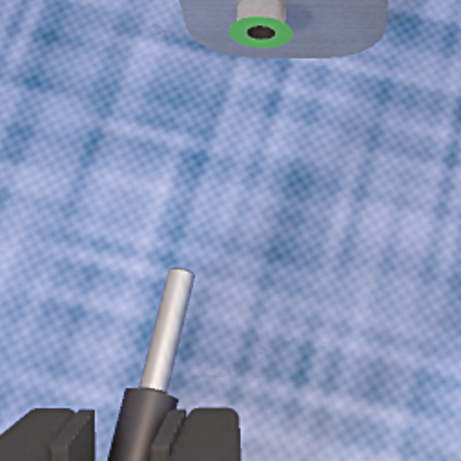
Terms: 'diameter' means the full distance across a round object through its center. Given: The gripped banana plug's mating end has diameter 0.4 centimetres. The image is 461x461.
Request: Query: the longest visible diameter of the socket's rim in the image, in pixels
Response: 29 px
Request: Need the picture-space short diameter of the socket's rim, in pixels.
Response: 14 px
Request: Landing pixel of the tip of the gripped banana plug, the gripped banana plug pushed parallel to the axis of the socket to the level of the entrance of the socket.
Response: (198, 38)
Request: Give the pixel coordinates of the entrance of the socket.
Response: (261, 32)
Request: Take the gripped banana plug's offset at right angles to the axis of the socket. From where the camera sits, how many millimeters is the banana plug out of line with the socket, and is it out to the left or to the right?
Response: 9.8 mm, to the left
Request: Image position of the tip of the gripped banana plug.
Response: (182, 269)
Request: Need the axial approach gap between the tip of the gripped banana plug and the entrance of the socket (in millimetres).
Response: 38.1 mm
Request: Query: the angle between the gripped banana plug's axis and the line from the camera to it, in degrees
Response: 75°
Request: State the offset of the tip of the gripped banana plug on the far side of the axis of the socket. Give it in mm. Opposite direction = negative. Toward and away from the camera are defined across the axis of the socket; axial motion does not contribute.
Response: 3.2
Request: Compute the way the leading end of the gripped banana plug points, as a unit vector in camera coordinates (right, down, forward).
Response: [0.16, -0.90, 0.41]
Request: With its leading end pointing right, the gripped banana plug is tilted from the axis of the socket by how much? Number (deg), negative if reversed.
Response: 9
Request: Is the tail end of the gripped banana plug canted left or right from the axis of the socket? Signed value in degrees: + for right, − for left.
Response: -9
